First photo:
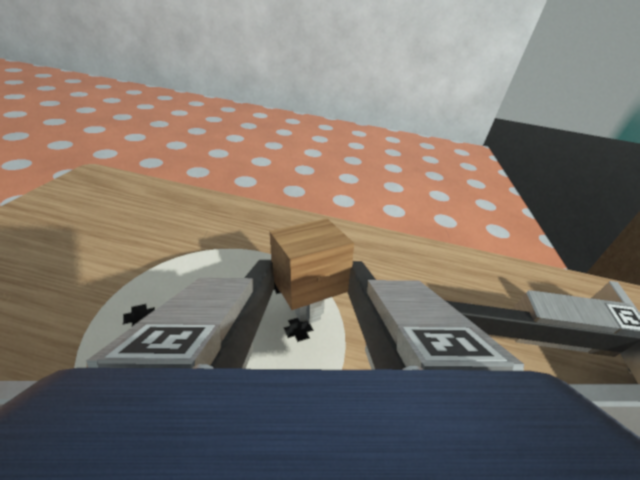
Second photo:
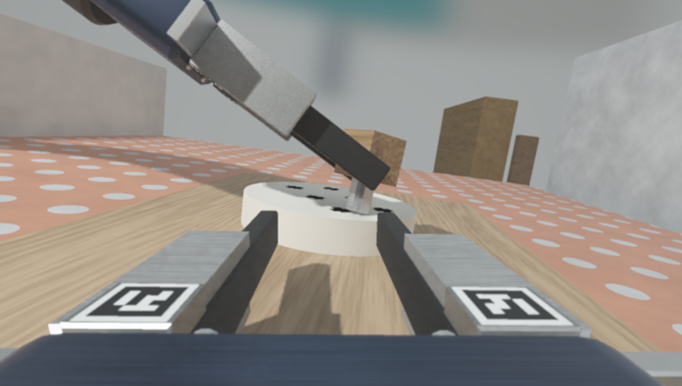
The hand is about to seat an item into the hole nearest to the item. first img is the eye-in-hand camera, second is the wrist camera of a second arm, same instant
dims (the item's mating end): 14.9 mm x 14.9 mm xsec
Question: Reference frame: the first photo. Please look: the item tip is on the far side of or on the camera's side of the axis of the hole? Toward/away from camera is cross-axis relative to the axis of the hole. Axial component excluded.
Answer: Far side

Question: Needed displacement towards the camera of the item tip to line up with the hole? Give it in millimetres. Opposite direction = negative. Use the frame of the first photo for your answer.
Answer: 10.3

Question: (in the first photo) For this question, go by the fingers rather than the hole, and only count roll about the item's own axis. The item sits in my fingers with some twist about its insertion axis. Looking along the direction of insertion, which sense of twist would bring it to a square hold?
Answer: Clockwise

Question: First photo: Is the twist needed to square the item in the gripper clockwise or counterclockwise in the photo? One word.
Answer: clockwise

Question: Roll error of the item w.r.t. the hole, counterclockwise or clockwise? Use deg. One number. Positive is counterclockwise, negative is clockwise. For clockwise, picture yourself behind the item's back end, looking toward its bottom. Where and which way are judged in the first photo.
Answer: 2

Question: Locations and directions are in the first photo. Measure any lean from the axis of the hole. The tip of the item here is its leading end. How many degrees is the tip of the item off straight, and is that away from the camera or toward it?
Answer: 6°, toward the camera

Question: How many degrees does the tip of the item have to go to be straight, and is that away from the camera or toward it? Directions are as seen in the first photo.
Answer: 6°, away from the camera

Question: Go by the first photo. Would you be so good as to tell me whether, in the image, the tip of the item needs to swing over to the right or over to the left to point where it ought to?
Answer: It needs to swing 6° over to the left.

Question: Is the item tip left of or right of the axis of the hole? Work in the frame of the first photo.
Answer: Right

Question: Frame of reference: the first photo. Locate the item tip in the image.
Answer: [309, 313]

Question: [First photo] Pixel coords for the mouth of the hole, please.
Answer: [298, 329]

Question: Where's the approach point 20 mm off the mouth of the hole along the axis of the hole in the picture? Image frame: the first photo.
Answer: [301, 304]

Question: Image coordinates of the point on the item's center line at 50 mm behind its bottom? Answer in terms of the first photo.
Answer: [310, 238]

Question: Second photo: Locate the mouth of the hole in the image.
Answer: [340, 209]

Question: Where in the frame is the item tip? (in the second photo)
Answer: [356, 211]

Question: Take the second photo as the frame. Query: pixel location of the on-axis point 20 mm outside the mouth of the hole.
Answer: [344, 180]

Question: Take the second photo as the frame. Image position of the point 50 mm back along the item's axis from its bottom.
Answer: [374, 136]

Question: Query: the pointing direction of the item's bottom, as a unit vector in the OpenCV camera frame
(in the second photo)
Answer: [-0.22, 0.97, 0.05]

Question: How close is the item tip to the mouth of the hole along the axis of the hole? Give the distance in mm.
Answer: 1.6 mm

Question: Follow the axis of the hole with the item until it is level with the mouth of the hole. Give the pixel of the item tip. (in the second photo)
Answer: [356, 213]

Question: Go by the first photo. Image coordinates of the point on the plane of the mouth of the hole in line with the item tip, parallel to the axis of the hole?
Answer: [309, 315]

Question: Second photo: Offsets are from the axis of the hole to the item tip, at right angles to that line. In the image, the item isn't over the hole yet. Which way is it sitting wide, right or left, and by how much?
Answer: Right, 10.7 mm

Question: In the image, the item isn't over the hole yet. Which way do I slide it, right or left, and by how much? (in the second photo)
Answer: Left, 10.7 mm
